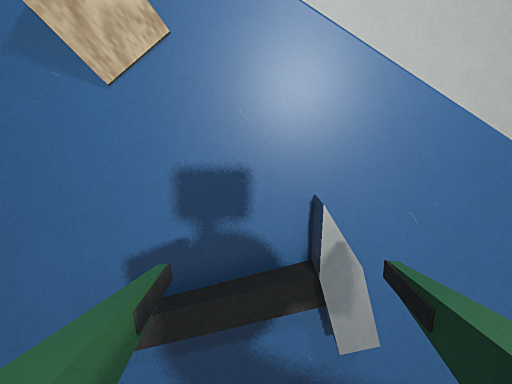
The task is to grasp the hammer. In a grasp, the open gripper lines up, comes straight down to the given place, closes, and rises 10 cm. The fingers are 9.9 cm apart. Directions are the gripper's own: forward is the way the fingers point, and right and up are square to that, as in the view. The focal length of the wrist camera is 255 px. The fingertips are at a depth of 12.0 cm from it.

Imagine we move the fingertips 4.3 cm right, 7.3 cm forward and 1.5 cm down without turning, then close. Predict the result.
It swings in the fingers, since they grip too far from its center of mass.
